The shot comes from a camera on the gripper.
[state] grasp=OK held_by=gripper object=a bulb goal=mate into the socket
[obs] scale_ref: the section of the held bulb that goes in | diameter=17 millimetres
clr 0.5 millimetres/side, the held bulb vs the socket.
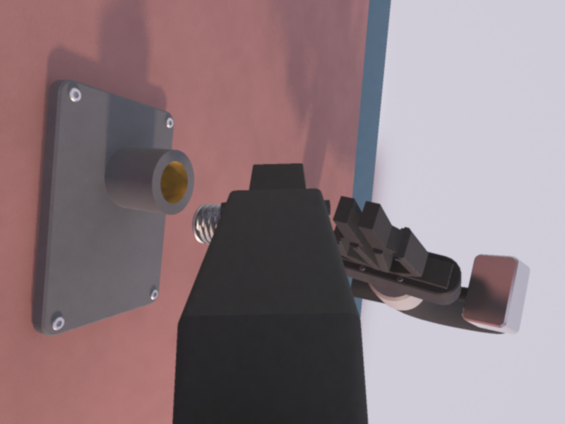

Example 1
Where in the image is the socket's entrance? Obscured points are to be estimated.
(174, 182)

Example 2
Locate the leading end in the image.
(203, 223)

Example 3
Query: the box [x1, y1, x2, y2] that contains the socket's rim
[160, 161, 187, 203]

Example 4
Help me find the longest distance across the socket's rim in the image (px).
42 px

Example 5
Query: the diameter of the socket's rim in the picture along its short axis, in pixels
27 px

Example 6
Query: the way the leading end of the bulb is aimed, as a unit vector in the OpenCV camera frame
[-0.90, -0.05, 0.44]

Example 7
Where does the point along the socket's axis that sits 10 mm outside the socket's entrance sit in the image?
(194, 184)

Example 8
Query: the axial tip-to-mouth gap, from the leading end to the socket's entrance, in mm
15 mm

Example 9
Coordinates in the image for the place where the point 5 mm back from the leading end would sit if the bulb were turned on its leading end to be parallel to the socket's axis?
(213, 225)

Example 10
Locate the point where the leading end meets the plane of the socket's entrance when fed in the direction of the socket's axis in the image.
(174, 218)

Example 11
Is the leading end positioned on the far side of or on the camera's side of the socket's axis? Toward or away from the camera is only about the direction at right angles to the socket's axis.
Far side

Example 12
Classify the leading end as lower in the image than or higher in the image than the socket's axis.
Lower

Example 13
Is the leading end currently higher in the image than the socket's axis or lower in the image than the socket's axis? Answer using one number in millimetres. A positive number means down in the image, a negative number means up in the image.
15

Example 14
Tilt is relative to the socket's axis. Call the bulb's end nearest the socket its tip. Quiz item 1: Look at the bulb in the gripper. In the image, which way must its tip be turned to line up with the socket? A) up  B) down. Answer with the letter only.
A

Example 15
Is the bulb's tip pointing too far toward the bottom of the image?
Yes
